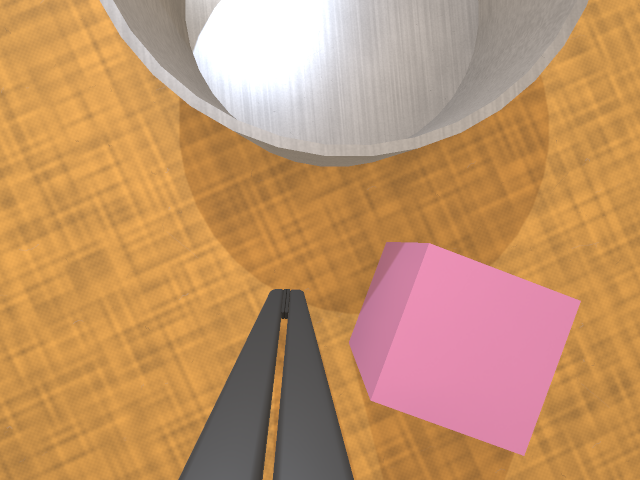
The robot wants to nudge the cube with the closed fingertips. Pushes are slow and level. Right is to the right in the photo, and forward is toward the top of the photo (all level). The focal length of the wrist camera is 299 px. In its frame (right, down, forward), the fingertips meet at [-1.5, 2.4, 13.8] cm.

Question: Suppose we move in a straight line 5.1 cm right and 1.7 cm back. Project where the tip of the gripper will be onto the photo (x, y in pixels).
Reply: [397, 326]

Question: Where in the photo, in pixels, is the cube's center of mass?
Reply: [440, 326]

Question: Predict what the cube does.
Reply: It slides, and turns counterclockwise by about 40° (seen from above).

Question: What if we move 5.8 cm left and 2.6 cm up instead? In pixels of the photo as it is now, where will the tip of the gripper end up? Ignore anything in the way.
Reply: [122, 305]

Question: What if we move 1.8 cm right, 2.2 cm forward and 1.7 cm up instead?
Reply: [328, 245]

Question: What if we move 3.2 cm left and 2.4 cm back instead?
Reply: [217, 344]

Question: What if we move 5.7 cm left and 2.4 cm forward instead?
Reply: [162, 240]

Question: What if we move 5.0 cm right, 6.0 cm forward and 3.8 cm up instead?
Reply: [427, 133]
